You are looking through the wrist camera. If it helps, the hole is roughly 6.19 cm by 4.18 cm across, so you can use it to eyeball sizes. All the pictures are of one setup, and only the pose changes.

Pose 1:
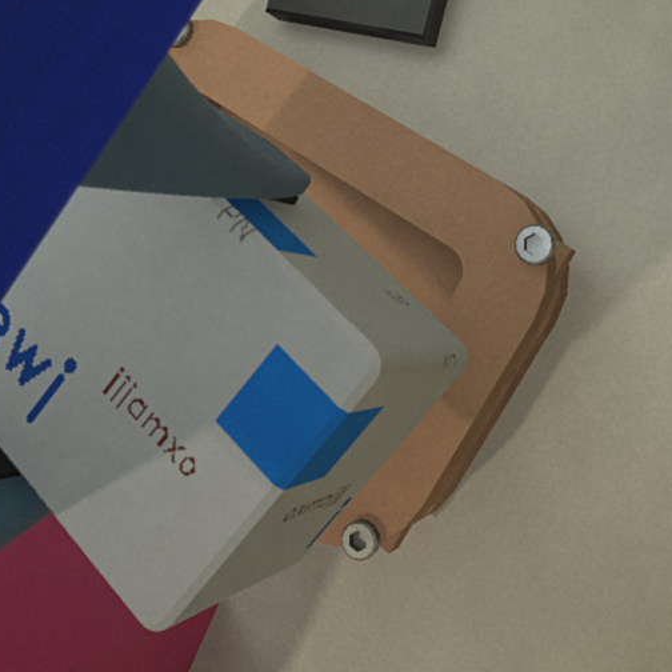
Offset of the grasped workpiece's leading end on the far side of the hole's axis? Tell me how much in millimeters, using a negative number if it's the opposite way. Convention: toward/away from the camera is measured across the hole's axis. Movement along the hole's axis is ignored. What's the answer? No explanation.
-11
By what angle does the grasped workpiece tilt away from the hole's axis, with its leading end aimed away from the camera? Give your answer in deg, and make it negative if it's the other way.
0
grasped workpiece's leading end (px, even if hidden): [235, 315]
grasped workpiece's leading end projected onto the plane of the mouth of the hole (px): [315, 317]

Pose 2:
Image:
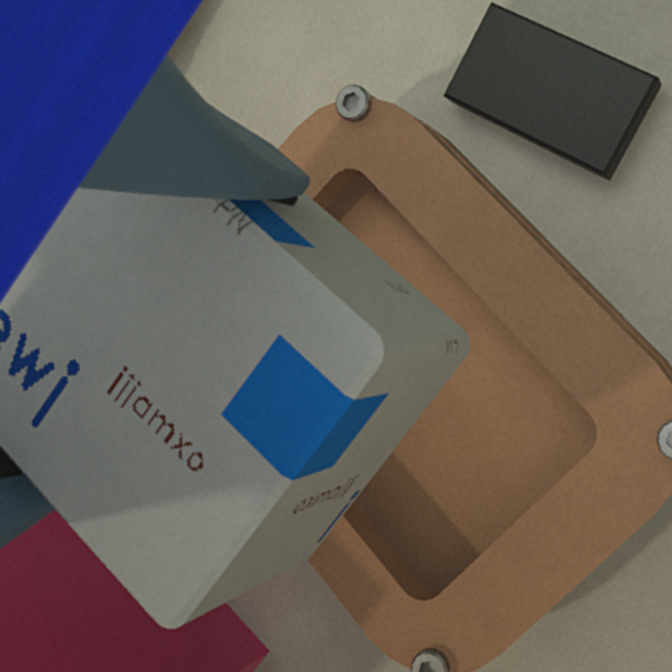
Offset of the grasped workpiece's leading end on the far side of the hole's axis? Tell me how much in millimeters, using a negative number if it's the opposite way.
+9
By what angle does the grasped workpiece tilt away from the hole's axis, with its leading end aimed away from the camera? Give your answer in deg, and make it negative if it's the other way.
0
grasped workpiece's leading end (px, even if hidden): [235, 314]
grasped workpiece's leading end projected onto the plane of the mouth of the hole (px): [330, 317]

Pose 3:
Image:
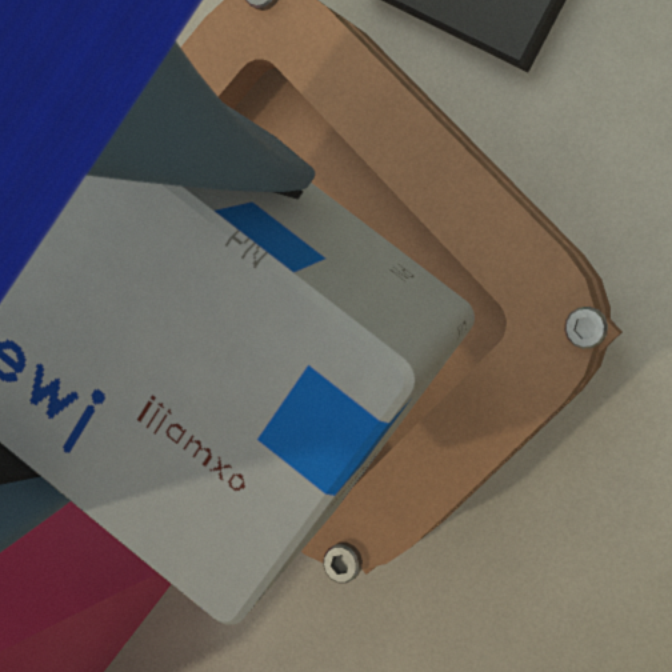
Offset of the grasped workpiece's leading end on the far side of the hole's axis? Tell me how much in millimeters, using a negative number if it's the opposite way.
-2
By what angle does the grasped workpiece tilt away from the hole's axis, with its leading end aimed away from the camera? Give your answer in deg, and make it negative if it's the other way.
+4
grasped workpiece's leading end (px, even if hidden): [233, 289]
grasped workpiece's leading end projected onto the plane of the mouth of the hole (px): [304, 289]

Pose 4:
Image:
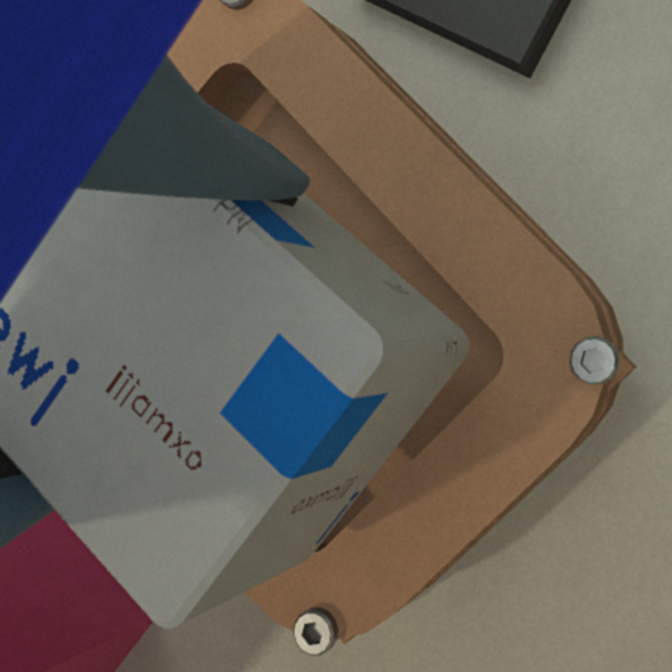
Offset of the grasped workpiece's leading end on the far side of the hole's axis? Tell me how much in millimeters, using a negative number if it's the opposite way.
+2
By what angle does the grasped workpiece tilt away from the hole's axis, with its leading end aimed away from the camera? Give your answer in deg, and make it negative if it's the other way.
0
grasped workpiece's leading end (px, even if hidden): [235, 315]
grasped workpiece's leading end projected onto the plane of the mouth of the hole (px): [257, 315]

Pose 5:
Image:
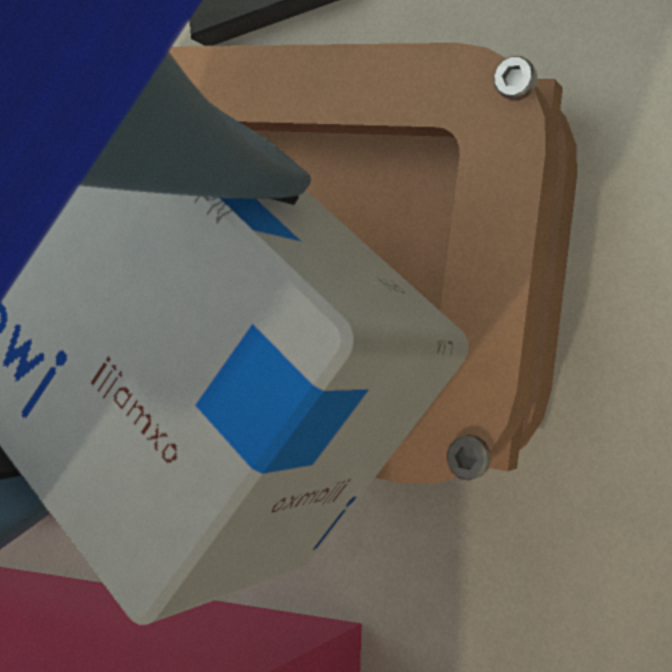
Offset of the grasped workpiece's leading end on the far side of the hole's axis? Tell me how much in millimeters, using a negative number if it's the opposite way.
-9
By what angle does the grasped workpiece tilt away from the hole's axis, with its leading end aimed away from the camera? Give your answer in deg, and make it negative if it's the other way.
-1
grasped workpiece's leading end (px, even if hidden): [243, 317]
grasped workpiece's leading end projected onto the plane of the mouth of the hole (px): [306, 322]
